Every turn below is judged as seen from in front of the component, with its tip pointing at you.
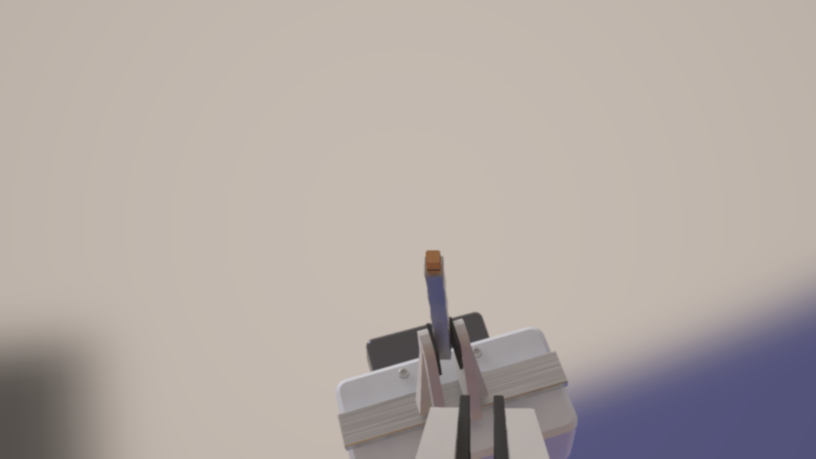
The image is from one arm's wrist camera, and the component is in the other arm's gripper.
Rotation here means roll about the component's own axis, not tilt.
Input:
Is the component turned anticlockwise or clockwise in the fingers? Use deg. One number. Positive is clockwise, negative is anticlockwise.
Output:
16.6
